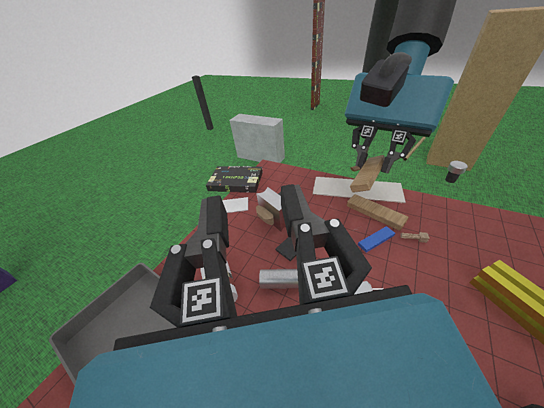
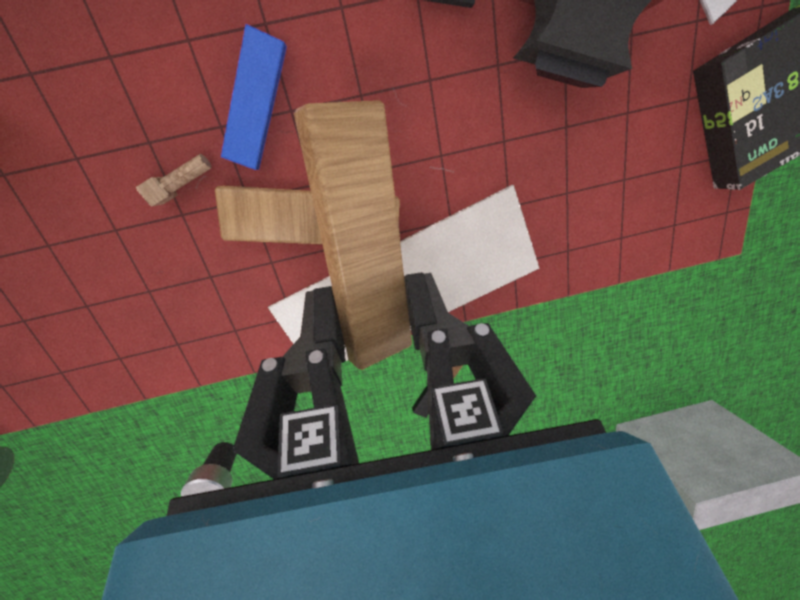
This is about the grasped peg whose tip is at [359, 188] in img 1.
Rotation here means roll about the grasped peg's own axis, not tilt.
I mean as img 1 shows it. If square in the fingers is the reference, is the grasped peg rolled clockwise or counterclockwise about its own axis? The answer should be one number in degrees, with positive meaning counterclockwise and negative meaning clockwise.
28.1

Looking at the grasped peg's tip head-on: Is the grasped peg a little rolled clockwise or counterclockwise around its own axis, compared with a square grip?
Counterclockwise

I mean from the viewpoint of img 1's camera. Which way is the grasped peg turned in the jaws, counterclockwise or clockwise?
Counterclockwise
